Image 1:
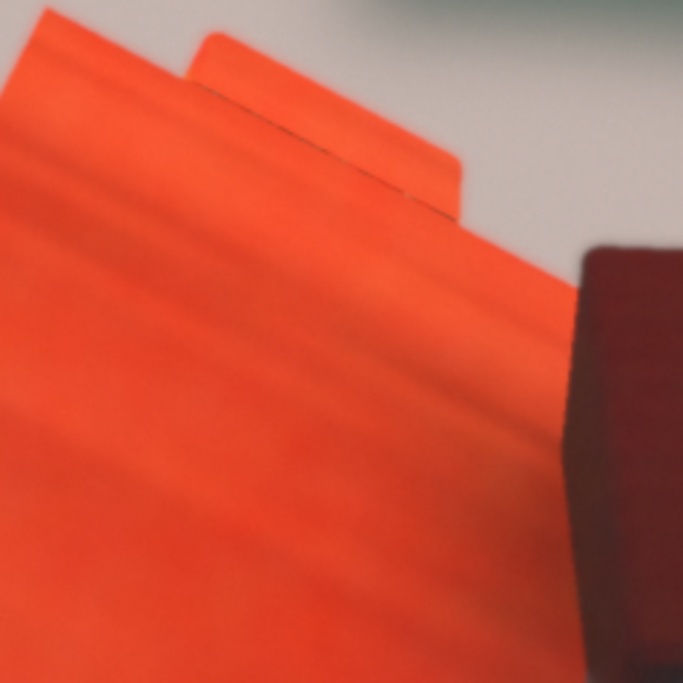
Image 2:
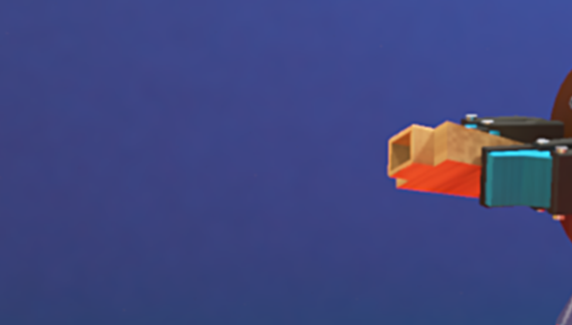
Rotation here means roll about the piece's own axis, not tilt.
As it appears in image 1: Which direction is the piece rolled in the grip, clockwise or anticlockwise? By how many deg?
clockwise, 28 degrees

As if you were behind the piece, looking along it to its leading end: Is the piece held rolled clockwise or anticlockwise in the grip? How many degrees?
clockwise, 28 degrees

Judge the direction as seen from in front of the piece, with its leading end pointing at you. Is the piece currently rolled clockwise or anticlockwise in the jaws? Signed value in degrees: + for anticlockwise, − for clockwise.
+28

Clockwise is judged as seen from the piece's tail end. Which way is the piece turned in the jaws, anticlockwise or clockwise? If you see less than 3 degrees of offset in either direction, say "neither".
clockwise

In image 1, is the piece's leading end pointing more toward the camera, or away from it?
away
